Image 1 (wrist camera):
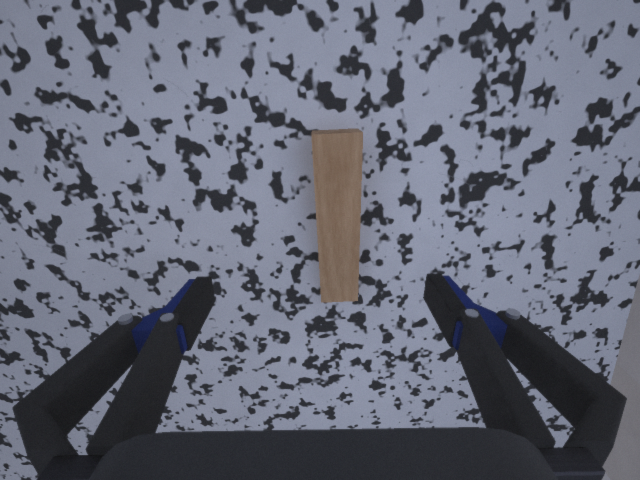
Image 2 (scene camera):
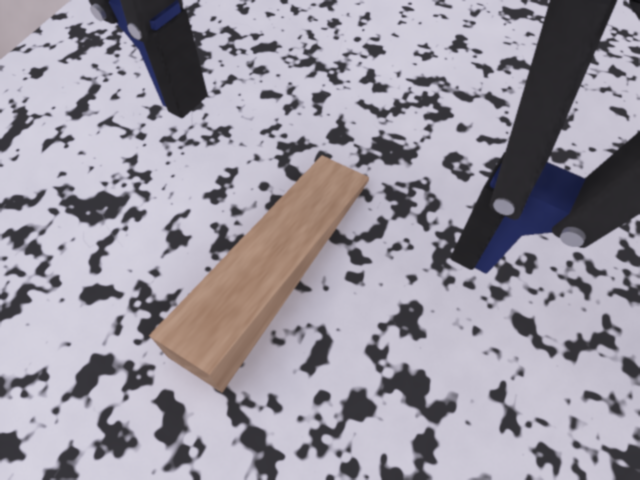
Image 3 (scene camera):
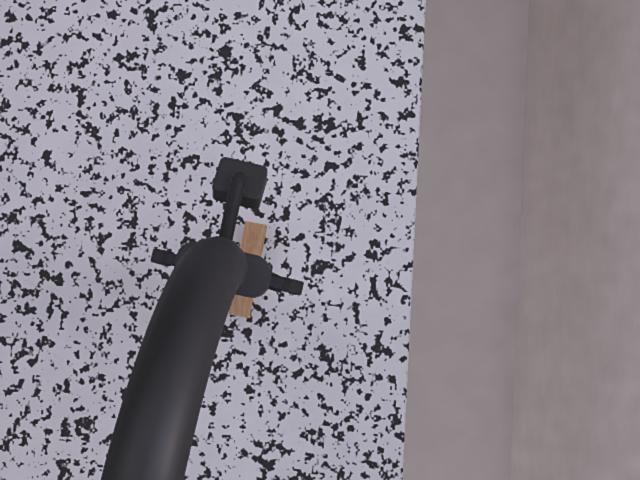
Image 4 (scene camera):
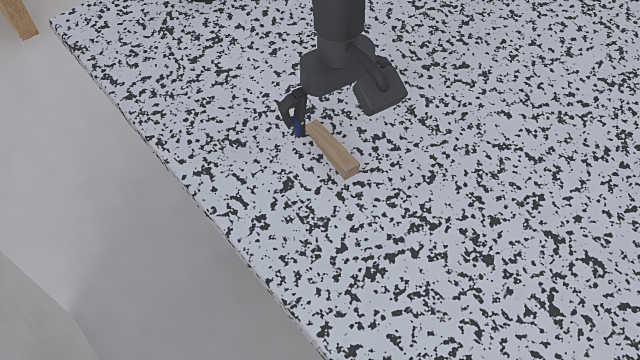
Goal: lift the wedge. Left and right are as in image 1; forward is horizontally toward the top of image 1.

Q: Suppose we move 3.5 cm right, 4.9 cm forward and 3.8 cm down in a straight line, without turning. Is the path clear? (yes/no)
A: yes
